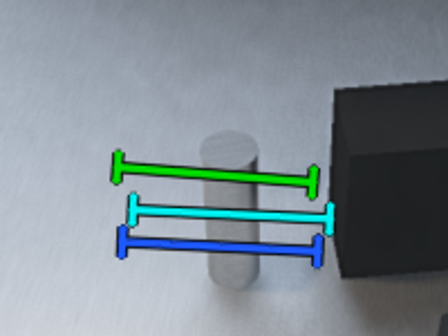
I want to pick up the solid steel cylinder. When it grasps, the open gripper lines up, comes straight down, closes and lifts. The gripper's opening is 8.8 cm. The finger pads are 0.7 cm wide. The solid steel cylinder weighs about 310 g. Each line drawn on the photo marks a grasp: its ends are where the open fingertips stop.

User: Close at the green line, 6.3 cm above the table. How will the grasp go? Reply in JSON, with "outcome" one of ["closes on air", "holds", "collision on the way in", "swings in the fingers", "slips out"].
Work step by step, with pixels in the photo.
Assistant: Open fingertips: [117, 167] and [312, 182]
Way in: clear.
The fingers overlap it by 1.5 cm from their tips.
Width at the pads: 2.6 cm
Once gripped, the pads press on it head-on.
Weight: about 310 g
Center of mass: [231, 213], 0.1 cm horizontally from the middle of where it's gripped
The pads can hold that.
Answer: {"outcome": "holds"}
